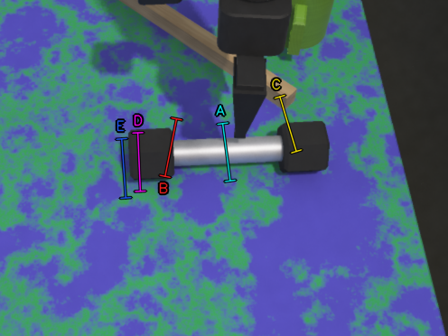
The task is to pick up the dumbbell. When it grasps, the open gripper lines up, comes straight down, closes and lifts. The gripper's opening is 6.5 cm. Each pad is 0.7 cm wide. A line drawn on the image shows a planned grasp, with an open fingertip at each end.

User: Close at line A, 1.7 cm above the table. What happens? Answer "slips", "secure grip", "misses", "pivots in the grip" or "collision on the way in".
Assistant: secure grip
